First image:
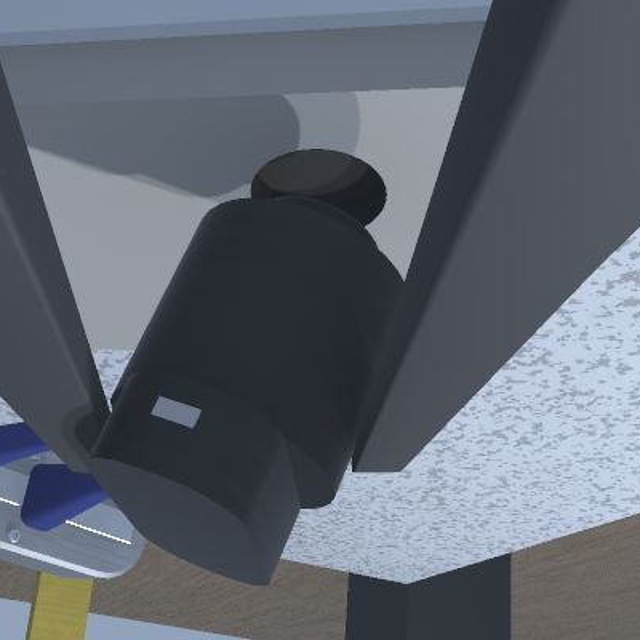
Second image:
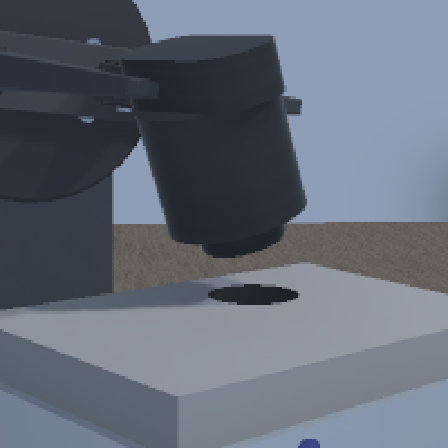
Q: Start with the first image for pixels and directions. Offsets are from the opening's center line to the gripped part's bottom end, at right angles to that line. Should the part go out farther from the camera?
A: Yes

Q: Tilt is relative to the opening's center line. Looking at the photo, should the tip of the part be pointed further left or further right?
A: It should be pointed further left.
